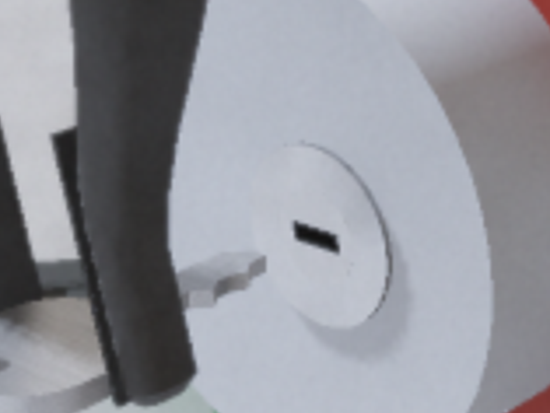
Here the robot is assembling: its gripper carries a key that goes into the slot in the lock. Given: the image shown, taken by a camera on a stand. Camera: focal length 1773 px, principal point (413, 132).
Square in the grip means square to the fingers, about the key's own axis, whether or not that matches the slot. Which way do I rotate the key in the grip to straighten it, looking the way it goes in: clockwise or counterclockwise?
counterclockwise
